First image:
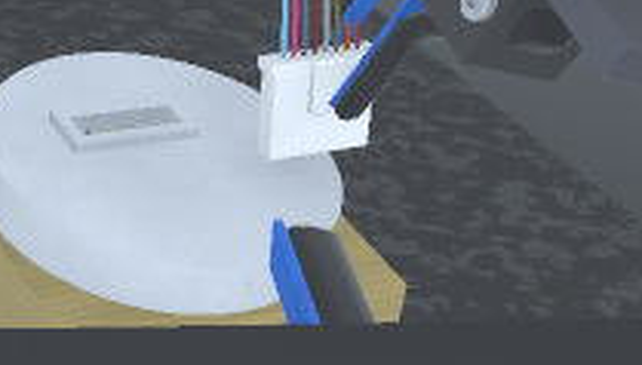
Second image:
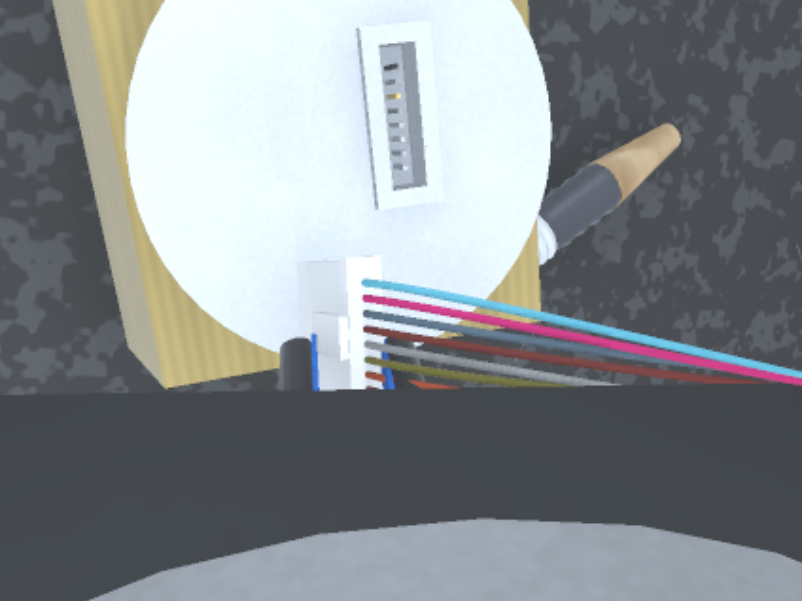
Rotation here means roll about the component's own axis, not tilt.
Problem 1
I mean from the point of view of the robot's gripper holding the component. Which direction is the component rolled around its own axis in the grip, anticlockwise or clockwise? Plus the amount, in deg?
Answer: 2° anticlockwise
